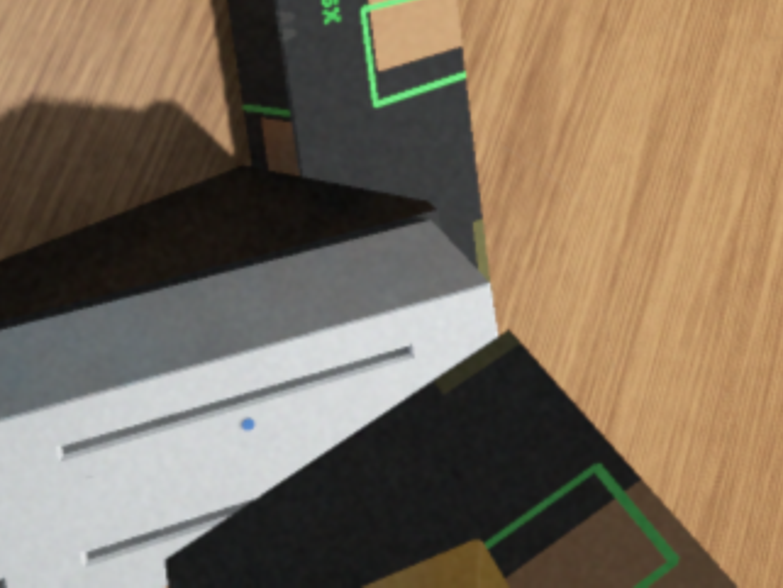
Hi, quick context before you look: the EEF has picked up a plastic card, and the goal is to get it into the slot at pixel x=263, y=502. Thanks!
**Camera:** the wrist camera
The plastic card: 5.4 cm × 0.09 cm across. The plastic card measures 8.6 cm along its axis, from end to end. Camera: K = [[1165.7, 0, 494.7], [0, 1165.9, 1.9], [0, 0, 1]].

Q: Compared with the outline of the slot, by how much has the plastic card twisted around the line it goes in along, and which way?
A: Anticlockwise, 19.0°.

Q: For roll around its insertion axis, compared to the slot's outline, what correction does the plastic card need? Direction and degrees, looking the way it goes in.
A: Clockwise 19.0°

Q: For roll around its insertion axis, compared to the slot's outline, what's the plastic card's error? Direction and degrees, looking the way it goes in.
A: Counterclockwise 19.0°

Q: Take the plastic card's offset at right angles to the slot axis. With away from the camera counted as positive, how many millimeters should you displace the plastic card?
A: 20 mm

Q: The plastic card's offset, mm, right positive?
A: 14 mm
